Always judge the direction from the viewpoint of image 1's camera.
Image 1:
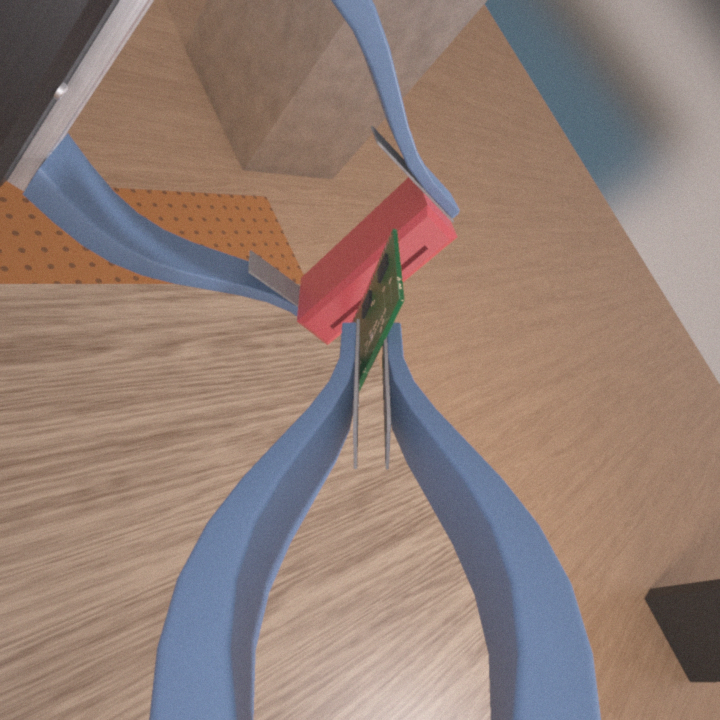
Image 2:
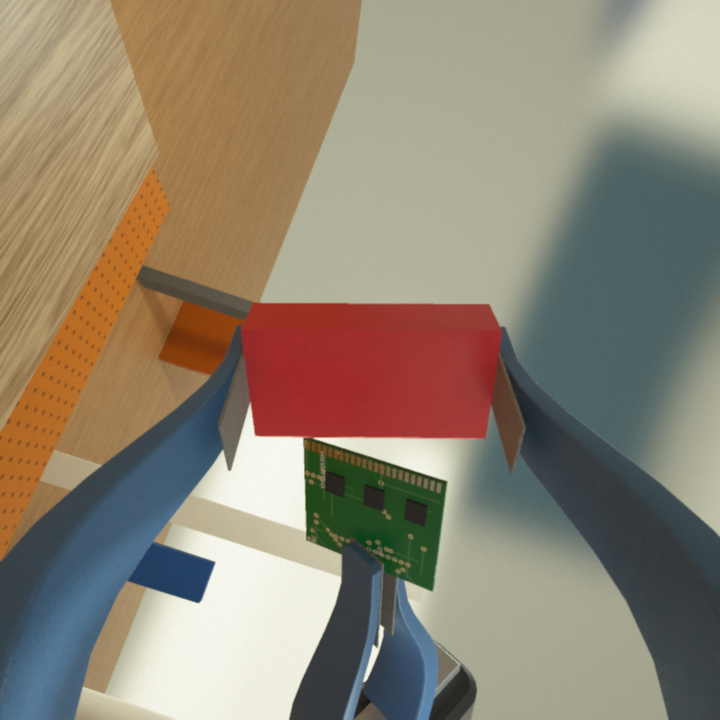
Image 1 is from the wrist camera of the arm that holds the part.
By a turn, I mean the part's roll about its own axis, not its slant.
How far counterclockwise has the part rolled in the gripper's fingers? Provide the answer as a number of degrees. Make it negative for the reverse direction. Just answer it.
-21
